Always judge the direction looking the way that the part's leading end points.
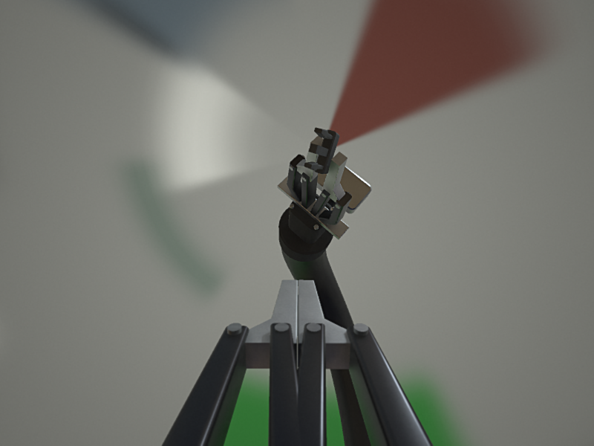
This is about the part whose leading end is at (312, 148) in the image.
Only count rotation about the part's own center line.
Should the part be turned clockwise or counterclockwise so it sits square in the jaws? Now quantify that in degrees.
20 degrees counterclockwise
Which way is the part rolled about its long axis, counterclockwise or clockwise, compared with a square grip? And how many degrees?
20 degrees clockwise
